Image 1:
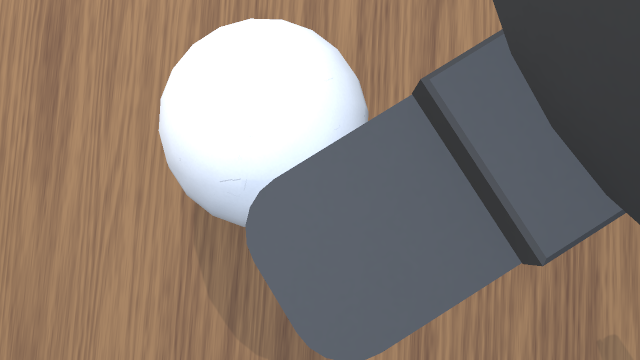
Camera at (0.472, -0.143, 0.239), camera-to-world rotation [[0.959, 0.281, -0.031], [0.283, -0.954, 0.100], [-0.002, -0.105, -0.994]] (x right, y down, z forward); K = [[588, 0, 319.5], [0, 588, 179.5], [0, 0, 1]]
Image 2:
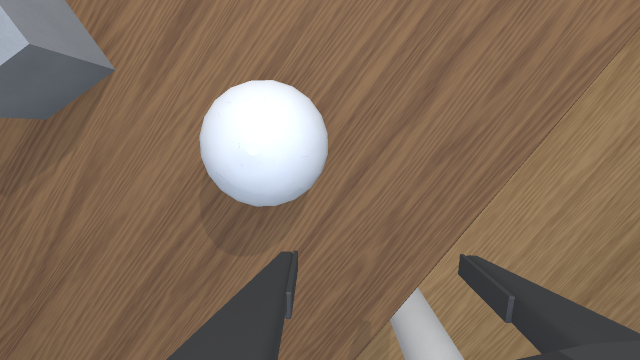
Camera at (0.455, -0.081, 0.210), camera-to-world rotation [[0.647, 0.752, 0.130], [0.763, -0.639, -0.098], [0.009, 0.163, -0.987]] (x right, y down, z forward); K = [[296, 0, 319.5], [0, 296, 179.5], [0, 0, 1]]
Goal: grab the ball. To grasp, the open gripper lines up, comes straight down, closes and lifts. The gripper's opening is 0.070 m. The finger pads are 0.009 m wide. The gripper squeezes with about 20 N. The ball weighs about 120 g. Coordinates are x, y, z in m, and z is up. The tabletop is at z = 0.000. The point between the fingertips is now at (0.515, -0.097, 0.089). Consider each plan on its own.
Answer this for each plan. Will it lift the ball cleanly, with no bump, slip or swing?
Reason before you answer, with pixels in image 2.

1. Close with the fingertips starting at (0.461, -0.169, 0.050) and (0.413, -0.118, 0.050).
Open fingertips: (206, 242) and (212, 116)
Their height above the table: 0.050 m
Way in: a finger hits the ball at (214, 115).
Answer: No.

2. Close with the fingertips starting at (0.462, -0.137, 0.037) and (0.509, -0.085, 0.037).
Open fingertips: (254, 202) and (371, 204)
Their height above the table: 0.037 m
Way in: a finger hits the ball at (247, 201).
Answer: No.
